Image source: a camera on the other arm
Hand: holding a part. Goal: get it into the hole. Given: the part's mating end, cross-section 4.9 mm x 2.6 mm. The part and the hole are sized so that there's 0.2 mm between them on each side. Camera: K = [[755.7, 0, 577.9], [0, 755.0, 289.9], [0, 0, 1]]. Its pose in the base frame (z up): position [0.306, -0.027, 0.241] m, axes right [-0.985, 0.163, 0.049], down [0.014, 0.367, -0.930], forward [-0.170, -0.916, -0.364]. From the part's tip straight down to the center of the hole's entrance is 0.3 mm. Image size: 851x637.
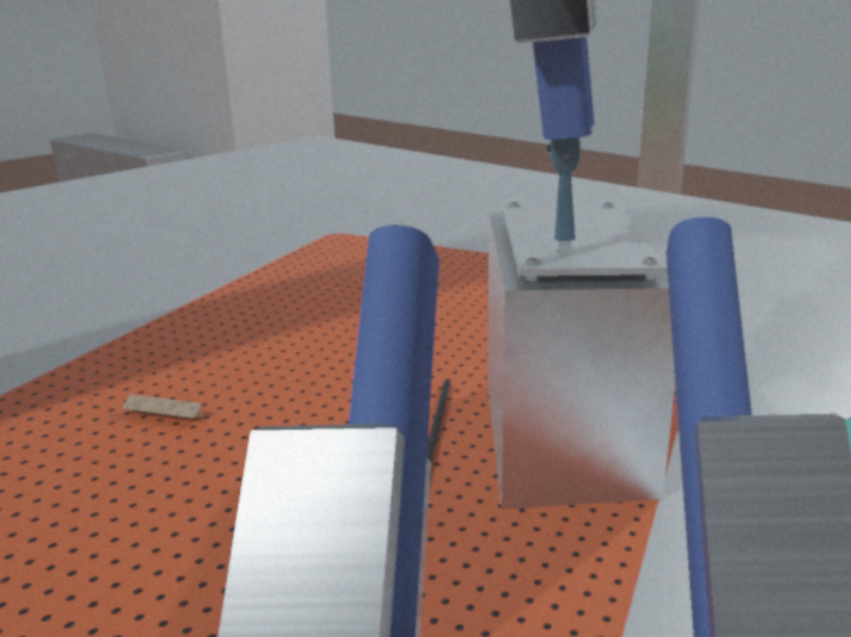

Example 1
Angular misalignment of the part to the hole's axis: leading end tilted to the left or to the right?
right

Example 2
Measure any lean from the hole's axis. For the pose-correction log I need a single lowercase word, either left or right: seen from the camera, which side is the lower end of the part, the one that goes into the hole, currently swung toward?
right

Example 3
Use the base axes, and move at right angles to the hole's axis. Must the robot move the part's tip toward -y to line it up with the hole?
yes

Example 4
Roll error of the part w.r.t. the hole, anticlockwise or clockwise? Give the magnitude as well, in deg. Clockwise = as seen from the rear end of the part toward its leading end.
Unclear from this view: probably between 22° clockwise and 30° anticlockwise. A closer look or another angle would help.

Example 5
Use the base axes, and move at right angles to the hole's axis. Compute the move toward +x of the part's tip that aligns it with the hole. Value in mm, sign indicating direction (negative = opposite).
0.6

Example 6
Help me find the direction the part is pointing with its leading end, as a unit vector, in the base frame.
[-0.04, -0.02, -1.00]

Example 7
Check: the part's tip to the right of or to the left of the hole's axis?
right

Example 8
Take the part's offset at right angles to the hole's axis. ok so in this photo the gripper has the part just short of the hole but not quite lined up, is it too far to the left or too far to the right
too far to the right

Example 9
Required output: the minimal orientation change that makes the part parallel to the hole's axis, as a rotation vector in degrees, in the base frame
[1, -2, 0]

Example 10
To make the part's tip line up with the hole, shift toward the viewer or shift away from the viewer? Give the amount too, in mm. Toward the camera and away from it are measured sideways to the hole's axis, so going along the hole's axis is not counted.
away, 3.7 mm

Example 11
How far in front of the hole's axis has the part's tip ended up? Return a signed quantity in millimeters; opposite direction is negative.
3.7

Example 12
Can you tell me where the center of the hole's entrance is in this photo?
(561, 251)

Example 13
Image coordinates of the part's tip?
(564, 253)

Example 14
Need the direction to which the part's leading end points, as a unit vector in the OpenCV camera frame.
[-0.01, 0.92, 0.39]

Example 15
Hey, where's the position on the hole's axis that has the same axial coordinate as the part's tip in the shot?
(561, 250)

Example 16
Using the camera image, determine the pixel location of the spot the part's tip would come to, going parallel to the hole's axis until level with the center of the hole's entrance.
(564, 254)

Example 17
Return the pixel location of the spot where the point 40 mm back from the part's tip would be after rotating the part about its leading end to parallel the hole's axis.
(569, 150)
